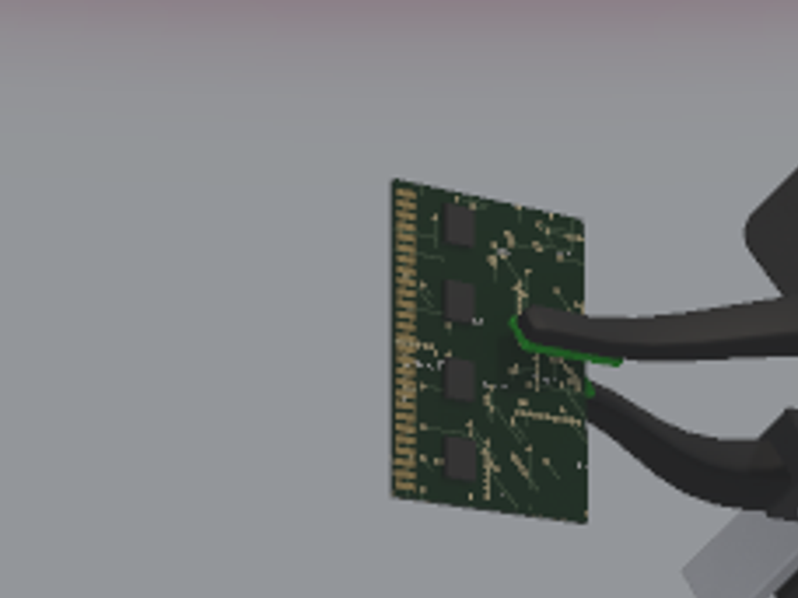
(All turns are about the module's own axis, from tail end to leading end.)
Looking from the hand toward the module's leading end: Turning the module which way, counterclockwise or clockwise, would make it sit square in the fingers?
Clockwise
